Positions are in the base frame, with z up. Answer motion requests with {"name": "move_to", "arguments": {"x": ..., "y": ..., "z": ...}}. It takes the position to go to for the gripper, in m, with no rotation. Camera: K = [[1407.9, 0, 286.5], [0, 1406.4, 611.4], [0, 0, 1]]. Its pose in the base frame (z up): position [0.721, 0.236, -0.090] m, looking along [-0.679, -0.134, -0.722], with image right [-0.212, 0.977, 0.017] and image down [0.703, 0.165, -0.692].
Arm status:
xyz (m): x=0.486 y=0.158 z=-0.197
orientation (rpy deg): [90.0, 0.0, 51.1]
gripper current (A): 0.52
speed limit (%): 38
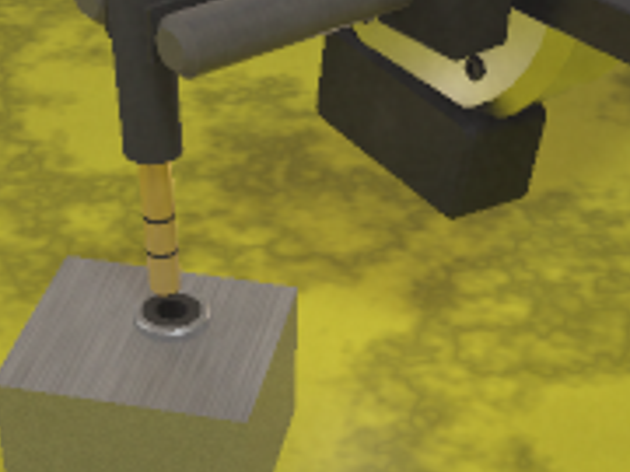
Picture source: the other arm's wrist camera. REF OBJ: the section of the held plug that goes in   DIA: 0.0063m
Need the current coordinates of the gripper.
x=0.486 y=0.158 z=-0.197
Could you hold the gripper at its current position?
{"name": "move_to", "arguments": {"x": 0.486, "y": 0.158, "z": -0.197}}
